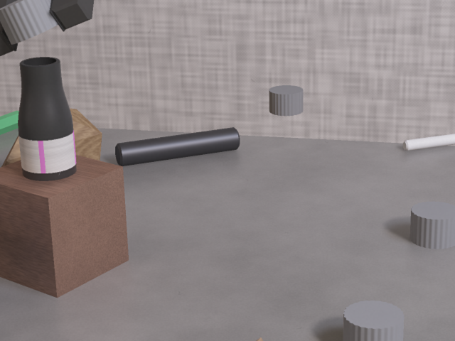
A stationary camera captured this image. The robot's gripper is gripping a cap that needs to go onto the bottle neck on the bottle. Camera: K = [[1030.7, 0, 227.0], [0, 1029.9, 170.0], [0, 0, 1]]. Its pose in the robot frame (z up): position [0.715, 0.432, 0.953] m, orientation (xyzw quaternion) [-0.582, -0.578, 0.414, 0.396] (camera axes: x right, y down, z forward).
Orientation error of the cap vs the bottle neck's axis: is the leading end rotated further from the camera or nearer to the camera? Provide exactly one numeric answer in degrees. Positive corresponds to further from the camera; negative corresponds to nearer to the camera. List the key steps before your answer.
If it were straight, the cap would be seen about 78° from end-on
It's seen about 86° from end-on
Its top leans 86 - 78 = 8° further from the camera, so its leading end points nearer to the camera
=> -8
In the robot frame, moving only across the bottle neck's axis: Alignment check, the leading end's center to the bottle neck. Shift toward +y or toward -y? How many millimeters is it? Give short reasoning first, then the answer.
Move to the right ≈ 0.4 mm, along [-0.20, 0.98, 0.00]
Move further from the camera ≈ 5.8 mm, along [-0.98, -0.20, 0.00]
y: 0.4 × 0.98 + 5.8 × -0.2 = -0.8 mm
=> 0.8 mm -y
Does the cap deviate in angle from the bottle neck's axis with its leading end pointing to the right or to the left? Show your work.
Leading end at (36, 33)
10 mm back along its center line: (26, 13)
If it were straight, that would be at (34, 11)
The difference has a component of 7.7 px to the left
At about 2.22 px/mm, that's 7.7 / 2.22 = 3.5 mm
Its top leans asin(3.5 / 10) = 20° that way, so its leading end points to the right
=> Right
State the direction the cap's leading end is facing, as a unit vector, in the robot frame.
[0.05, 0.37, -0.93]
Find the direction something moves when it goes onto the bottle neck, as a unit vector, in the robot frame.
[0.00, 0.00, -1.00]
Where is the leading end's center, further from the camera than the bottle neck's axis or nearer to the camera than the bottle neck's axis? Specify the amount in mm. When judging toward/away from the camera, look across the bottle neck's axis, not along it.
5.8 mm nearer
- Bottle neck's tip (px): (39, 61)
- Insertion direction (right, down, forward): [0.02, 0.94, 0.34]
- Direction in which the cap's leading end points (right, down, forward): [0.39, 0.88, 0.27]
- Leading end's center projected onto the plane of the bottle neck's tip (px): (39, 64)
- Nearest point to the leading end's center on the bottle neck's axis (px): (37, 30)
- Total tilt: 22°
